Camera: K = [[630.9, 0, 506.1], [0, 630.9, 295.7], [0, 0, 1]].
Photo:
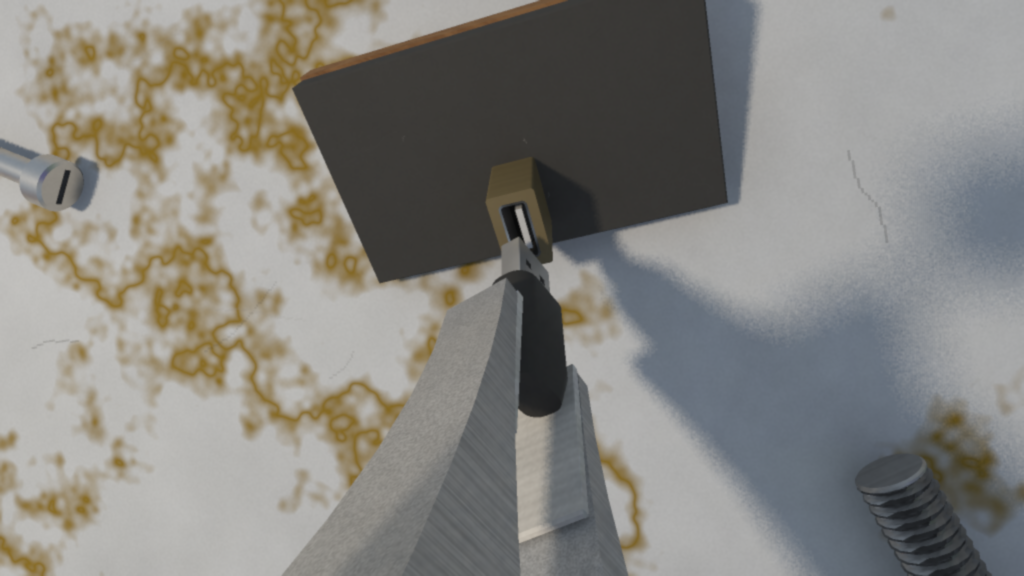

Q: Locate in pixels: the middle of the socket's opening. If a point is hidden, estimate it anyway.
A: (520, 231)
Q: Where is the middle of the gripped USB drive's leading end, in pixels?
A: (525, 259)
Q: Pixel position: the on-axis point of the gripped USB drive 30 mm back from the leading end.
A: (529, 367)
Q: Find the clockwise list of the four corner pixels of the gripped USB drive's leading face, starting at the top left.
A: (500, 245), (519, 235), (549, 272), (531, 281)
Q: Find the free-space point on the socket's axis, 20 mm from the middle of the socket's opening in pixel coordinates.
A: (517, 278)
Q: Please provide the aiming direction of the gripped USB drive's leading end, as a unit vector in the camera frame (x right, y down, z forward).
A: [0.00, -0.69, 0.73]
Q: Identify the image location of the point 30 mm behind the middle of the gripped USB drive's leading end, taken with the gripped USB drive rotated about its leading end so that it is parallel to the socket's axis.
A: (522, 342)
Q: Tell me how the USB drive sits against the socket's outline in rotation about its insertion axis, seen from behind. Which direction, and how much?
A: Counterclockwise, 18 degrees
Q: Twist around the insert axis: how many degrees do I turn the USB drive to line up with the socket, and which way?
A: 18°, clockwise
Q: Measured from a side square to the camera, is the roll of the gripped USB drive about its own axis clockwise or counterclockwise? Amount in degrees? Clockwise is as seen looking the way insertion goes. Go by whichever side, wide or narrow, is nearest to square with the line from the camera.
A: counterclockwise, 31°
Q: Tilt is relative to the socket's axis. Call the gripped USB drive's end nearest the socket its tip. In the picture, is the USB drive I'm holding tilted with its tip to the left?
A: Yes
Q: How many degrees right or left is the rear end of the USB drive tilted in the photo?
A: 3° right.
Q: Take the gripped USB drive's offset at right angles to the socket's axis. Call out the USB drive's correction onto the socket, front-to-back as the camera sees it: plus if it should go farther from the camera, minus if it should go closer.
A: -4.3 mm
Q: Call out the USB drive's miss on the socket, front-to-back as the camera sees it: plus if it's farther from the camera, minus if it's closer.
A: +4.3 mm
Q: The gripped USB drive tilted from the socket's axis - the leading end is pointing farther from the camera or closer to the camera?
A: closer
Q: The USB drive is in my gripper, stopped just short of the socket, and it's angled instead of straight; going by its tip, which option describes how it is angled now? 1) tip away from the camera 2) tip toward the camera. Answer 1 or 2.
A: 2
